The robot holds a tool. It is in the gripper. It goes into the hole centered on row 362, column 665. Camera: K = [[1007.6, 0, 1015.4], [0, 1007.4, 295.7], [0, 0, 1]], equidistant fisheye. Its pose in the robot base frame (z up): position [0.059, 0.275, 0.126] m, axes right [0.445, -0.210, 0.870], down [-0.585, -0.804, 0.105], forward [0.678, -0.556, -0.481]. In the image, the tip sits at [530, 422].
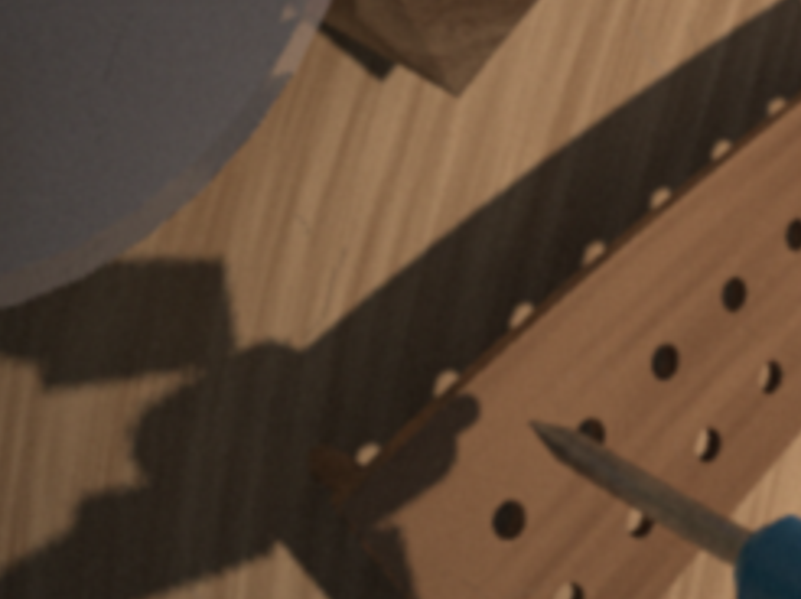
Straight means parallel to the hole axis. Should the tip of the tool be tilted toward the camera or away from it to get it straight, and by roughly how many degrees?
Away from the camera, 13°
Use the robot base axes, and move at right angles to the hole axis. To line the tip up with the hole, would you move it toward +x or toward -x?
+x
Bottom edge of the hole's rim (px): [660, 380]
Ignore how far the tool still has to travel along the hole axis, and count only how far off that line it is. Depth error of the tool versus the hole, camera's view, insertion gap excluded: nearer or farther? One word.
nearer
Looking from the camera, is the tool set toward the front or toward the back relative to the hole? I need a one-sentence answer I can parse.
It is set toward the front.
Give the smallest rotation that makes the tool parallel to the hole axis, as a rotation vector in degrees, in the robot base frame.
[-17, 1, 0]
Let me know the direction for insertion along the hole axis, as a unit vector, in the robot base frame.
[0.00, 0.00, -1.00]
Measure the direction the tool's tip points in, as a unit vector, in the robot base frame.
[0.01, 0.28, -0.96]
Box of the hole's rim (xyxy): [650, 343, 679, 381]
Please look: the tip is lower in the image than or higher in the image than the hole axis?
Lower
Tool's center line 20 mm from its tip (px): [657, 500]
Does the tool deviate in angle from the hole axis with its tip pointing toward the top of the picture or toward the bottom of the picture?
Up
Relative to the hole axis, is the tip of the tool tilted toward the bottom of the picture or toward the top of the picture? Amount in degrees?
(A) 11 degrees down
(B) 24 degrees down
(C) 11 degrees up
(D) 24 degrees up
C
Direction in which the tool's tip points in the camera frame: [-0.89, -0.34, 0.31]
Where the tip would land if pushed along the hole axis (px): [496, 410]
